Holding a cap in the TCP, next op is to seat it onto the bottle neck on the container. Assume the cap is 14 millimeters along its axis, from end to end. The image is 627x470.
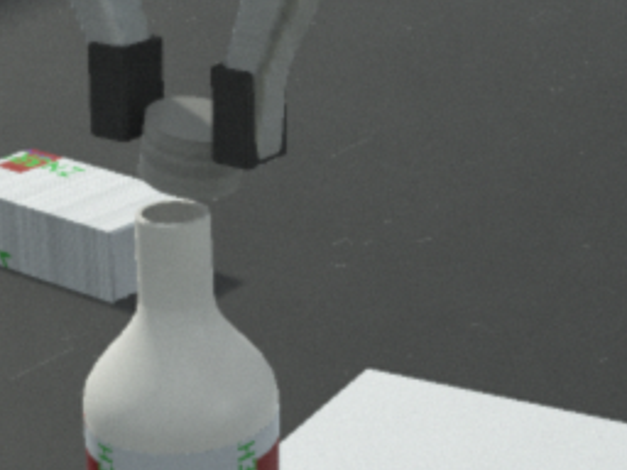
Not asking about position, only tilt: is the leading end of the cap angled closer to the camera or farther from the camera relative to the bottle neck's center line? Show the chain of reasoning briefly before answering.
If it were straight, the cap would be seen about 70° from end-on
It's seen about 63° from end-on
Its back end leans 70 - 63 = 7° closer to the camera, so its leading end points farther from the camera
Answer: Farther
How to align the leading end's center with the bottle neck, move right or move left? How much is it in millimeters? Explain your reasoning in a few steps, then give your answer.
Leading end at x=189, y=177, bottle neck at x=172, y=212
Gap along the axis ≈ 5.9 mm
Pushed straight on, it lands at x=190, y=203
Its miss has a component of 18.5 px right
Scale that way ≈ 4.87 px/mm
Offset = 18.5 / 4.87 = 3.8 mm
Answer: 3.8 mm left
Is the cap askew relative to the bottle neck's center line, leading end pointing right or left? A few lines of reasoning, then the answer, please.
Leading end at x=189, y=177
10 mm back along its center line: x=194, y=134
If it were straight, that would be at x=186, y=131
The difference has a component of 7.8 px right
At about 4.91 px/mm, that's 7.8 / 4.91 = 1.6 mm
Its back end leans asin(1.6 / 10) = 9° that way, so its leading end points left
Answer: Left
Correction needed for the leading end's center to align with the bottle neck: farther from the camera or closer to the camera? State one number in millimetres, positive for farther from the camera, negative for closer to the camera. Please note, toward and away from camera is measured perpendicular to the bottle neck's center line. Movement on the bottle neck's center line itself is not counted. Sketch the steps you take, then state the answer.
Leading end at x=189, y=177, bottle neck at x=172, y=212
Gap along the axis ≈ 5.9 mm
Pushed straight on, it lands at x=190, y=203
Its miss has a component of 7.8 px farther from the camera
Scale that way ≈ 1.72 px/mm
Offset = 7.8 / 1.72 = 4.5 mm
Answer: -4.5
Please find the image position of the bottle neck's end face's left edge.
x=134, y=213
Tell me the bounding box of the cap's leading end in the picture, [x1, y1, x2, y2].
[138, 154, 239, 201]
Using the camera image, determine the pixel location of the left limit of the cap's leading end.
x=138, y=172
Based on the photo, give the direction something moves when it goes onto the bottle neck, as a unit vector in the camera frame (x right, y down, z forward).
[-0.02, 0.93, 0.36]
